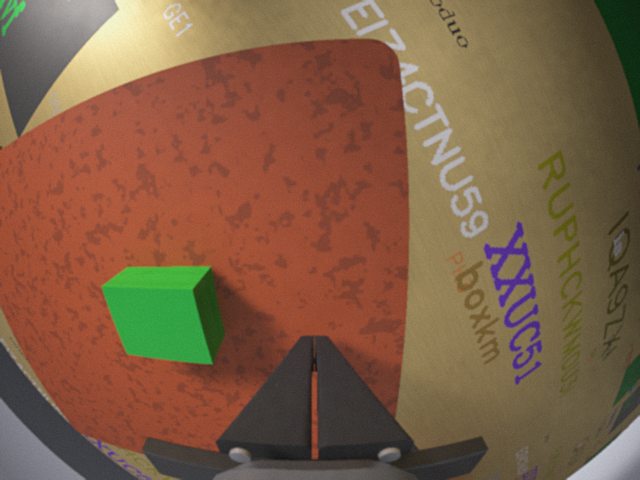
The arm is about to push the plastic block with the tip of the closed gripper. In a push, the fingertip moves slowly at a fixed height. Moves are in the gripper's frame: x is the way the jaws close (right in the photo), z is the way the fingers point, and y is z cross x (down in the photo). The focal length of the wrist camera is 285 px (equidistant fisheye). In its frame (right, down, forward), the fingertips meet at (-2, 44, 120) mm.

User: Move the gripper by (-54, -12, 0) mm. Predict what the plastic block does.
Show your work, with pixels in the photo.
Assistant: The push goes from (314, 339) to (194, 312).
In the photo, it goes mostly left.
The center of mass is at (164, 313). Projected to the push's height, it's at (170, 306).
The push's line passes through the center of mass.
Pushing left, through the center of mass, slides it with almost no turn.
Answer: It slides along with almost no turn.

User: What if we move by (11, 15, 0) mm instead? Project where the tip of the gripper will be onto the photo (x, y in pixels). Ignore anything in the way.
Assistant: (338, 364)
